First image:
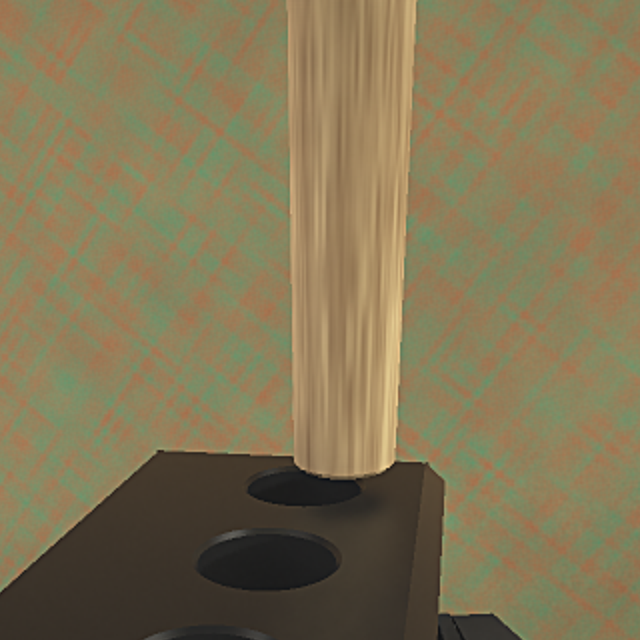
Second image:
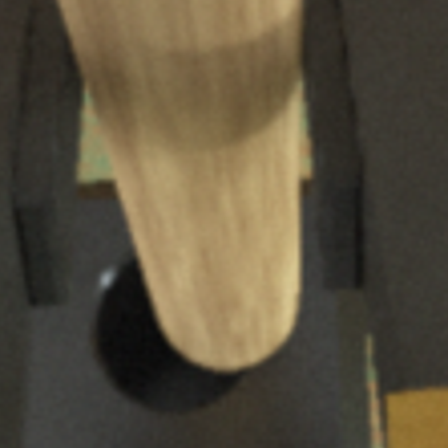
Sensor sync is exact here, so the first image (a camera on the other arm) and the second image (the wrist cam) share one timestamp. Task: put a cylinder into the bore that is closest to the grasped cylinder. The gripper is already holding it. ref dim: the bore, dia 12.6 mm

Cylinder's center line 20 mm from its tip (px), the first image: (346, 271)

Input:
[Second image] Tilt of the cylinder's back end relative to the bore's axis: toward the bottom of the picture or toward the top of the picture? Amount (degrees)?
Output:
1 degree down

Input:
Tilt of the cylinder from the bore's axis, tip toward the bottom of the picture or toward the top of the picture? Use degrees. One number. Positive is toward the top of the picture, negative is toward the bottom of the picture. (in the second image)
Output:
1
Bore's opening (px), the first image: (303, 484)

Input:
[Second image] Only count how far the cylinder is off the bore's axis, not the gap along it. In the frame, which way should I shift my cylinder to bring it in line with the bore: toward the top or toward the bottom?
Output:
bottom
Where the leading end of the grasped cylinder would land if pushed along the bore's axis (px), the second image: (227, 303)
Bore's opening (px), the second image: (174, 322)

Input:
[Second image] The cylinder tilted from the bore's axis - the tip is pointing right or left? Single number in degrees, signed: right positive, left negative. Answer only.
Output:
1

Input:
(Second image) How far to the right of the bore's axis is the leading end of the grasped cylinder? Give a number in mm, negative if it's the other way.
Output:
4.2

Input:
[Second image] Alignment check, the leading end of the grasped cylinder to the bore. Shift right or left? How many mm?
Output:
4.2 mm left
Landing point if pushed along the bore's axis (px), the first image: (343, 482)
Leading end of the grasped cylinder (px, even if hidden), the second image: (227, 296)
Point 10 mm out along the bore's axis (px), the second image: (167, 288)
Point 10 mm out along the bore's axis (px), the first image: (304, 395)
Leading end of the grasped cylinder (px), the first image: (343, 463)
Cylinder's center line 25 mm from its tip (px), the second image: (212, 200)
